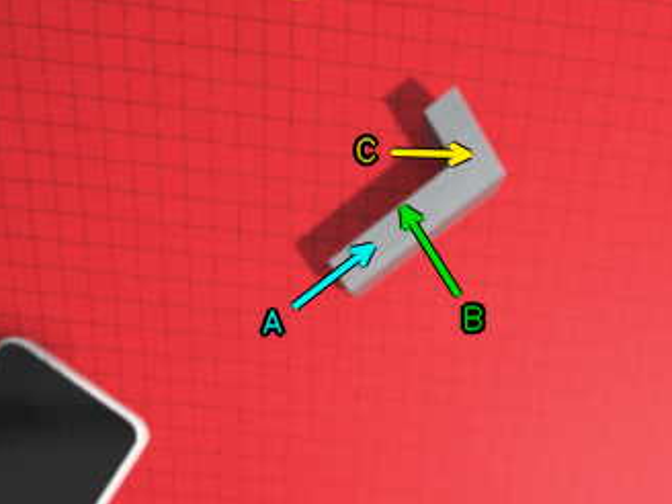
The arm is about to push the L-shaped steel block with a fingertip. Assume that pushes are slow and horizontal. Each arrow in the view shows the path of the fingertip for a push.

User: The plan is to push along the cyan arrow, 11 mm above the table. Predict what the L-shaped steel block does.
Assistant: It slides along with almost no turn.

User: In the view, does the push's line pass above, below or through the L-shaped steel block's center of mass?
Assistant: Through it

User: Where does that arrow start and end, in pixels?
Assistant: From (295, 305) to (370, 247)
